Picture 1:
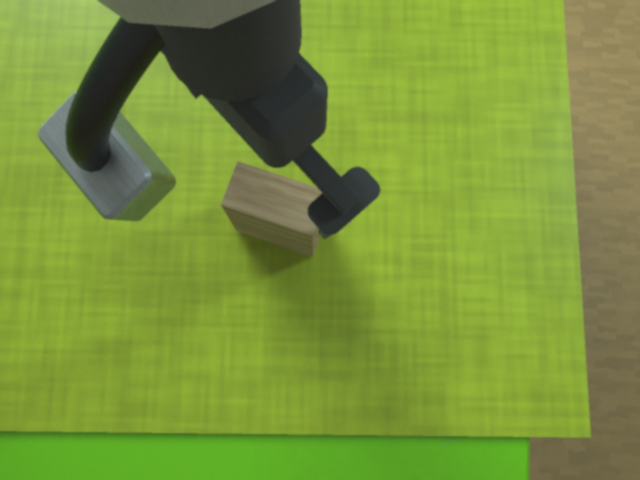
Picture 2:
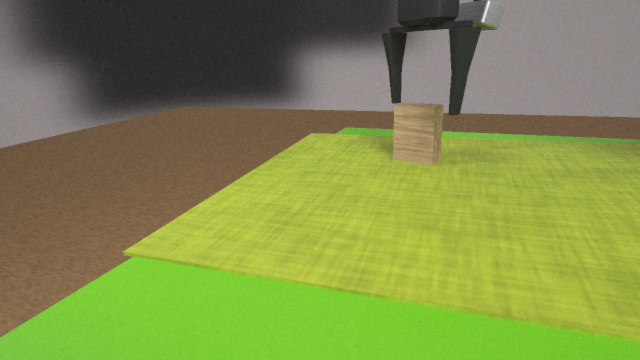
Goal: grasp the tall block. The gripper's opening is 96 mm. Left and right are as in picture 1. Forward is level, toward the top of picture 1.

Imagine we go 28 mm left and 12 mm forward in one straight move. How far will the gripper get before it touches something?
About 3 mm
